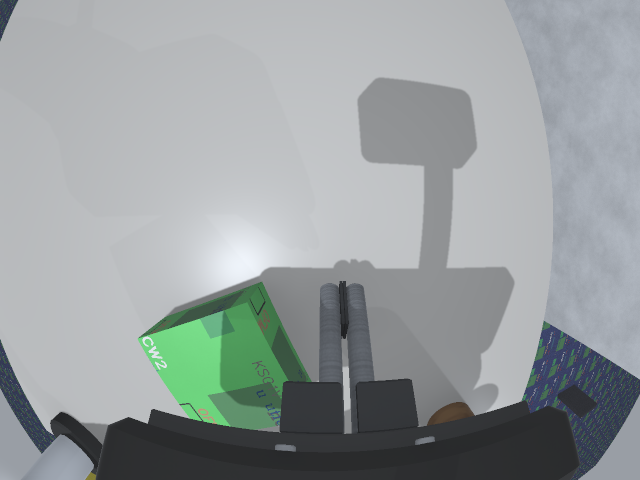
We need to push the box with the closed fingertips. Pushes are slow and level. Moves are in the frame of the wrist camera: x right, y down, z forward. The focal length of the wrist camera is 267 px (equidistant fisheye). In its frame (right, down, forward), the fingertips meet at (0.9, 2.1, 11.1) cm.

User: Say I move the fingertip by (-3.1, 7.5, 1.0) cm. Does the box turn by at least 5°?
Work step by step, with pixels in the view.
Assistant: The push goes from (341, 289) to (279, 417).
In the view, it goes mostly down.
The center of mass is at (228, 367).
The push's line passes right of the center of mass.
Pushing down, right of the center of mass, turns it clockwise.
Answer: Yes
